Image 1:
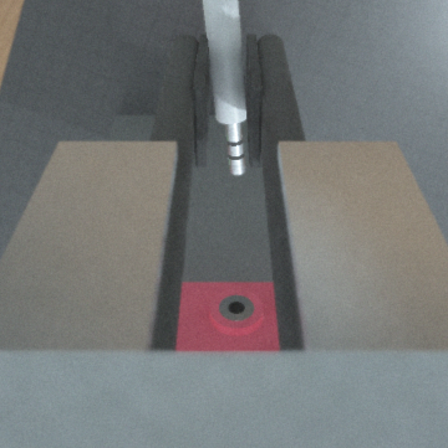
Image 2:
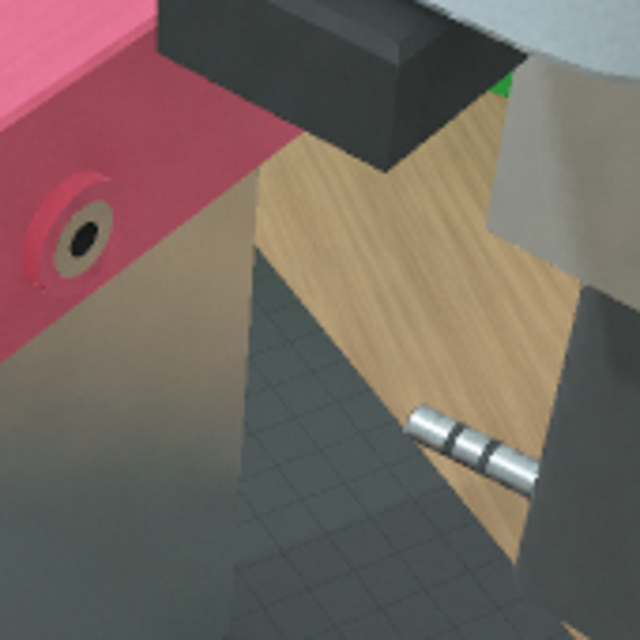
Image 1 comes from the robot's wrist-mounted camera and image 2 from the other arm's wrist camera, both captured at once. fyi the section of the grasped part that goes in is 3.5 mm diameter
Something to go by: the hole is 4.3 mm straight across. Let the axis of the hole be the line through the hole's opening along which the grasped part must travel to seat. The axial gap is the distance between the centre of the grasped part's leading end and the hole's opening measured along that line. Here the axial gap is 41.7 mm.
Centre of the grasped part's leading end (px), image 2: [411, 418]
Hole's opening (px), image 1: [236, 307]
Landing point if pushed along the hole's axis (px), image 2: [82, 220]
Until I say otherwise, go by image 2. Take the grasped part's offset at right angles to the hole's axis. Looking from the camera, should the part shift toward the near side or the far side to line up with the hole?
Far side
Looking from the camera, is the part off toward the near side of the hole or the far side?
Near side
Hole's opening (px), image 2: [83, 239]
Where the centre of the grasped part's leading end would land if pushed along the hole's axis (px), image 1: [236, 315]
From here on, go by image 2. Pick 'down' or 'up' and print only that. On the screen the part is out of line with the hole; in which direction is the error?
up
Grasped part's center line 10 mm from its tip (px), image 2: [507, 467]
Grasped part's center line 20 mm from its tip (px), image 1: [229, 90]
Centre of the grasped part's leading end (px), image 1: [238, 172]
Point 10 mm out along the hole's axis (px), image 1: [236, 276]
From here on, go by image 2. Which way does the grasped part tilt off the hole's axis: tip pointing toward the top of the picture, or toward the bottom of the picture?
Down
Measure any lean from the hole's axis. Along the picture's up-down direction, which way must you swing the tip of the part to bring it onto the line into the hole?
Upward
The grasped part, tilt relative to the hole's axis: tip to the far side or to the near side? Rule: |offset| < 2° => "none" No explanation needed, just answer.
Near side
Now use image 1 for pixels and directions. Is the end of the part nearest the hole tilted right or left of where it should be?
right
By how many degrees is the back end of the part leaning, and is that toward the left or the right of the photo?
5°, toward the left.
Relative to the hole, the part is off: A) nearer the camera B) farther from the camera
A
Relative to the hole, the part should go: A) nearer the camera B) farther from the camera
B
